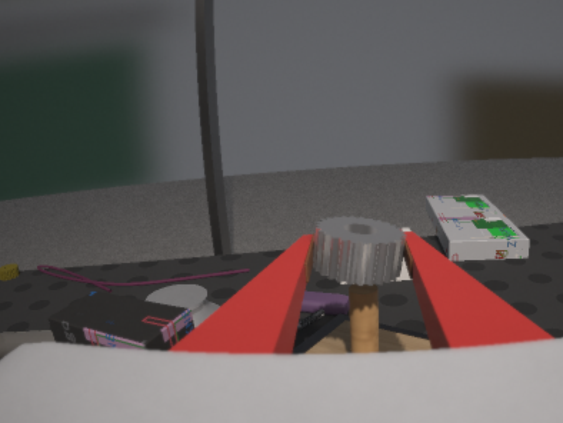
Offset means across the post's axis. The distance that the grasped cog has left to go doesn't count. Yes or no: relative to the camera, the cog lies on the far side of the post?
No
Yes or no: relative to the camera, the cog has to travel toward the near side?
No
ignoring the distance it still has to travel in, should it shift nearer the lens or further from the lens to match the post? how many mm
further from the lens, 7.8 mm
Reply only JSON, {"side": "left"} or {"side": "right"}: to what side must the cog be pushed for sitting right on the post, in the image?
{"side": "right"}
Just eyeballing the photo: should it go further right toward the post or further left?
It should go further right.
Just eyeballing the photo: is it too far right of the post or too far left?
It's too far left.
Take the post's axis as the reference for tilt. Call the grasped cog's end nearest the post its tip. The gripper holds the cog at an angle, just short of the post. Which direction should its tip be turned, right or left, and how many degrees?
Right, 8 degrees
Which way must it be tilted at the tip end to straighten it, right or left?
right
